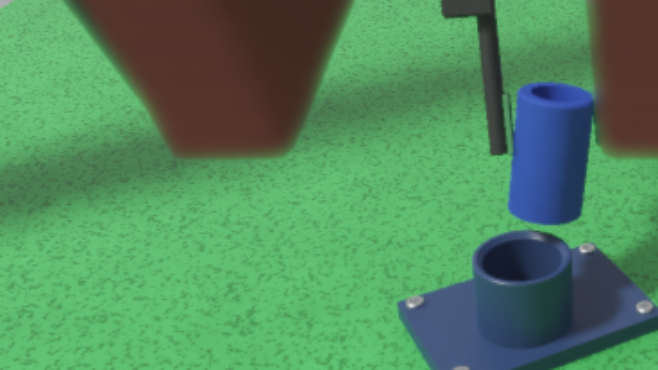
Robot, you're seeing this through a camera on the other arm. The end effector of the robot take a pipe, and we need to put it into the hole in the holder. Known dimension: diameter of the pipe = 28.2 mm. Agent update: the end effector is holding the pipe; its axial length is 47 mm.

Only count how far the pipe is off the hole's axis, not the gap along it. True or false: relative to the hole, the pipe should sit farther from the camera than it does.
False
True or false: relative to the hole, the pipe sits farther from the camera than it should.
True
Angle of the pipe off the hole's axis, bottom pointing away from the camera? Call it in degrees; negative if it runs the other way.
-5.6
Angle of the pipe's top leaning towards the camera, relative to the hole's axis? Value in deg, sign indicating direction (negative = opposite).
-5.6
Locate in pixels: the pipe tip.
(545, 209)
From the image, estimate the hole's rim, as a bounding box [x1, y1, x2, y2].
[481, 234, 561, 278]
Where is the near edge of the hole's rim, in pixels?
(522, 278)
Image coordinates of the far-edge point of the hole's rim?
(521, 234)
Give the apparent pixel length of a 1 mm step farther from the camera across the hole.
1.5
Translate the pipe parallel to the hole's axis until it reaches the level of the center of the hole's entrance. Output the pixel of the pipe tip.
(546, 228)
